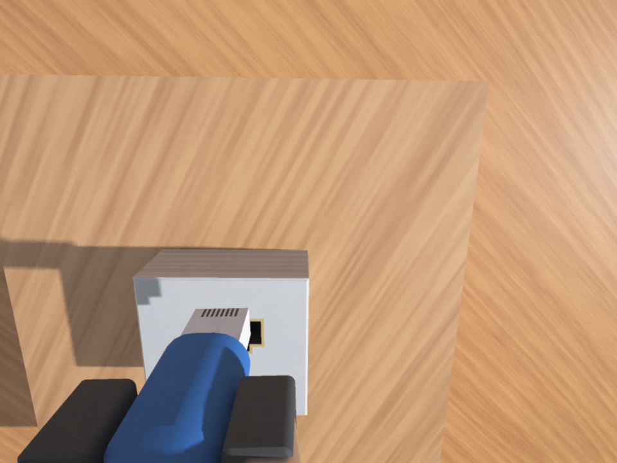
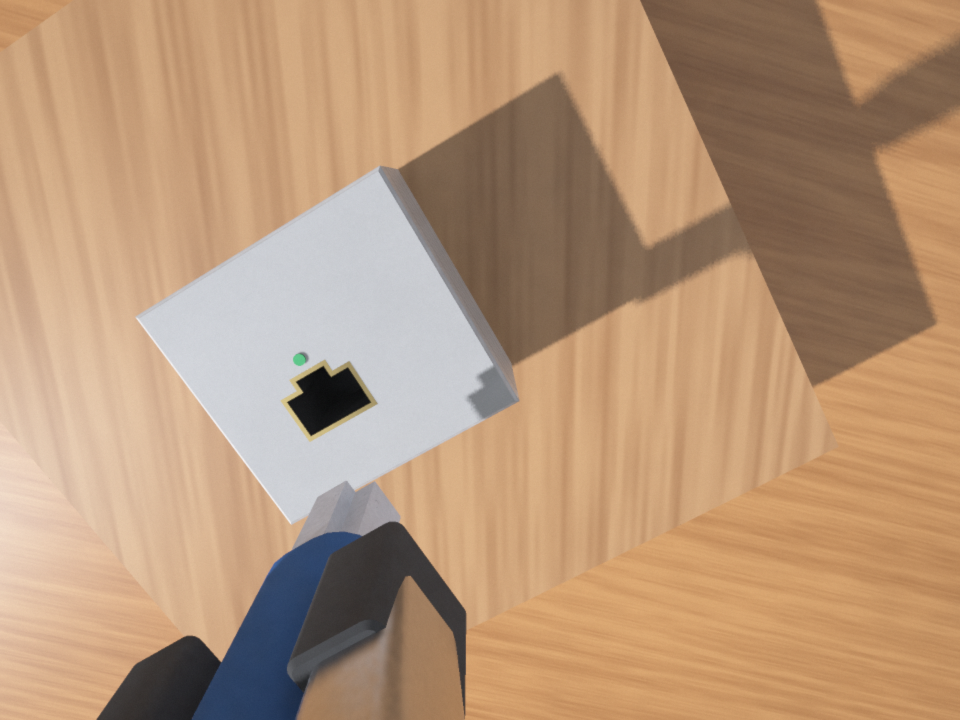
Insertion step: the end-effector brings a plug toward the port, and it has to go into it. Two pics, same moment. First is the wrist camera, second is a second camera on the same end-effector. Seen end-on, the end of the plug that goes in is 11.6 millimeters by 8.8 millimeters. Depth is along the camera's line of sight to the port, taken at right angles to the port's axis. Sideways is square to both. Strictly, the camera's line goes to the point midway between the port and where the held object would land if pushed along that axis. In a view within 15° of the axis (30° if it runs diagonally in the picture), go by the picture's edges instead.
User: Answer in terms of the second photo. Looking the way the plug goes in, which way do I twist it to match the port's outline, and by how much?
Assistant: Clockwise, 1.5°
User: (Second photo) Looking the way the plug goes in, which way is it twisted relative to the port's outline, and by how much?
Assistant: Counterclockwise, 1.5°
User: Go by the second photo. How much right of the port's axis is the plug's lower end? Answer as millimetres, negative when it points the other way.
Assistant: 11.1
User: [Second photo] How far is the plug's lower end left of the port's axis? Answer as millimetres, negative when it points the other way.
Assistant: -11.1
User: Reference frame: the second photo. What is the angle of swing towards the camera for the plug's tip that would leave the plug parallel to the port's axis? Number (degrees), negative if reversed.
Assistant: 0.0
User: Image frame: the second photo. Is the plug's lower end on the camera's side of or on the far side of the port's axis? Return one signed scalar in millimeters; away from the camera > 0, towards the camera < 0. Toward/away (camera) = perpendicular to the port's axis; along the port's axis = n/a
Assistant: 7.0
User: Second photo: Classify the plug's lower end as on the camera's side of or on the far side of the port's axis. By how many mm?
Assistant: far side, 7.0 mm
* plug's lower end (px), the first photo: (223, 321)
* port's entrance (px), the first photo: (239, 332)
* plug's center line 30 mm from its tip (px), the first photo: (184, 421)
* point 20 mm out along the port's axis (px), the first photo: (225, 379)
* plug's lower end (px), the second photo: (354, 517)
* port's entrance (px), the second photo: (329, 402)
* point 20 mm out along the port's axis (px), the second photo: (295, 453)
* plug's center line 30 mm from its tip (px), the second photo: (297, 678)
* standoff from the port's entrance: 17.4 mm
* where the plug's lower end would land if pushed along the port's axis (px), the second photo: (373, 463)
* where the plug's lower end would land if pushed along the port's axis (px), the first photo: (236, 288)
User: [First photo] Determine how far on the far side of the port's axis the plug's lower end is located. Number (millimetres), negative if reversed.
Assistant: -12.3
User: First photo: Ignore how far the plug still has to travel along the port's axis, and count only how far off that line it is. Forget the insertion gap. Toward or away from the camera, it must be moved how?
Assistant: Away from the camera
